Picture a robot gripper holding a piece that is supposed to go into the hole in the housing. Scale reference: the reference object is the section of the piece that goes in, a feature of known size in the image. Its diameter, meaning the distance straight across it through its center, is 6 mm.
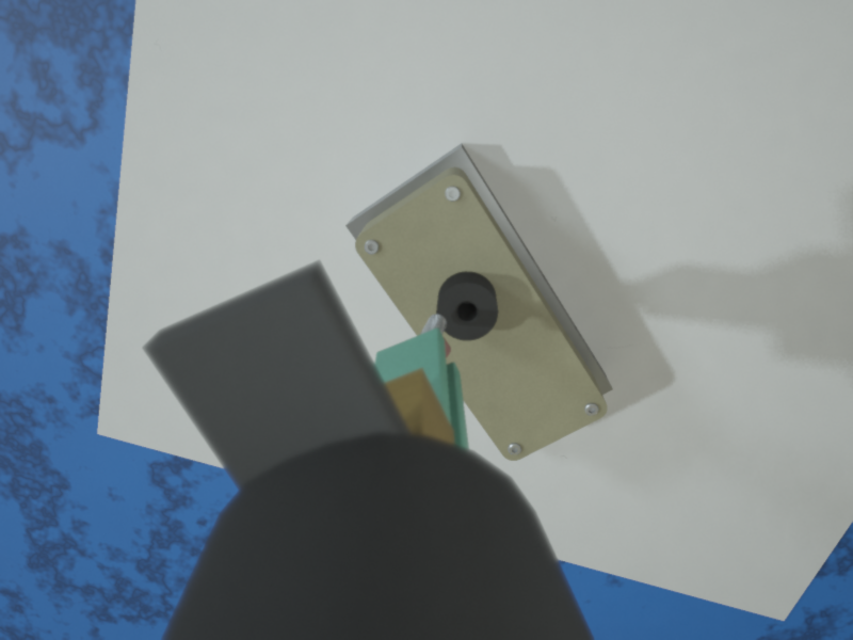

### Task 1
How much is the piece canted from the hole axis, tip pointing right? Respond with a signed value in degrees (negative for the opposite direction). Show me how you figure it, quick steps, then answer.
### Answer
Tip at [437, 322]
10 mm back along its center line: [431, 333]
If it were straight, that would be at [435, 335]
The difference has a component of 4.1 px left
At about 3.38 px/mm, that's 4.1 / 3.38 = 1.2 mm
Its rear end leans asin(1.2 / 10) = 7° that way, so its tip points right
Answer: +7

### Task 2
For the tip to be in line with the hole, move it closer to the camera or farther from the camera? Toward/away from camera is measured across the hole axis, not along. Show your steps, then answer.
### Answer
Tip at [437, 322], hole at [467, 312]
Gap along the axis ≈ 7.5 mm
Pushed straight in, it lands at [438, 314]
Its miss has a component of 3.2 px farther from the camera
Scale that way ≈ 2.9 px/mm
Offset = 3.2 / 2.9 = 1.1 mm
Answer: Closer
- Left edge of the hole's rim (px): [456, 311]
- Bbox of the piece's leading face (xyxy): [428, 313, 446, 331]
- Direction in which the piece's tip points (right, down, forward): [0.19, -0.32, 0.93]
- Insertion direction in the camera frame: [0.07, -0.36, 0.93]
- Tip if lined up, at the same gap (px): [467, 320]
